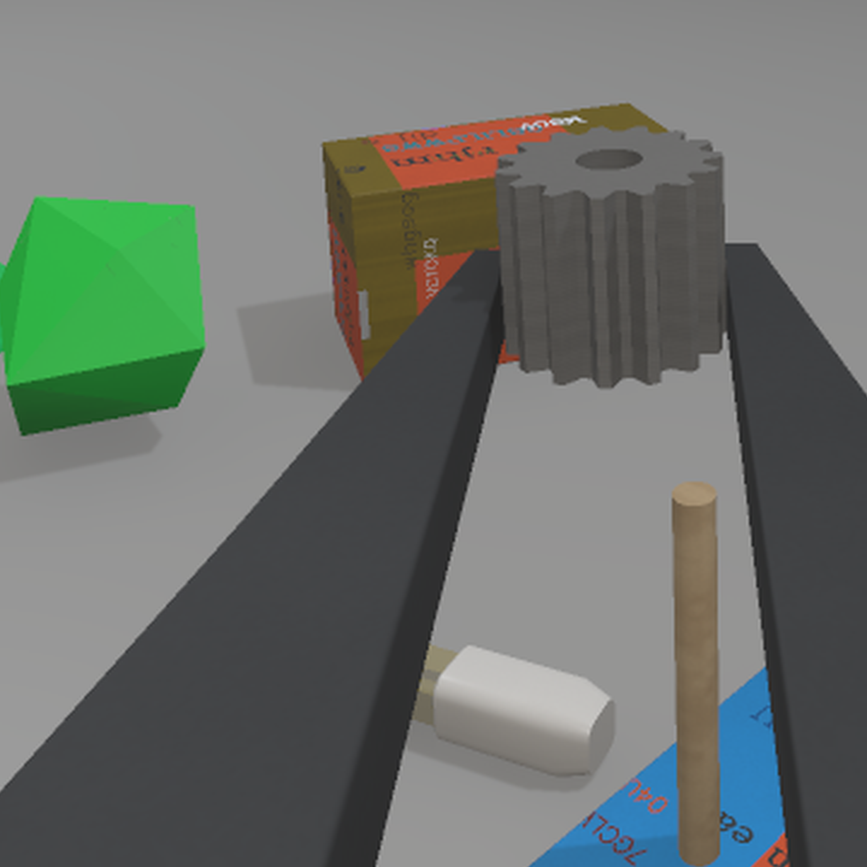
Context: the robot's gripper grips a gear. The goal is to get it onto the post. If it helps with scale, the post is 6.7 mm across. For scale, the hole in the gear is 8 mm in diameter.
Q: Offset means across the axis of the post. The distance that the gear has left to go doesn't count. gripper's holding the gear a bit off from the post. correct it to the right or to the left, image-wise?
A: to the right
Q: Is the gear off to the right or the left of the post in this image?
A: The left
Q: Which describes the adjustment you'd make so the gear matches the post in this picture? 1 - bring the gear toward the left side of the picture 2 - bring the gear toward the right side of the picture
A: 2
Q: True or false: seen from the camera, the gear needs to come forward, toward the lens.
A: False
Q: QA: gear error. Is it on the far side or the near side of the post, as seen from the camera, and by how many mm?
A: Near side, 27.7 mm
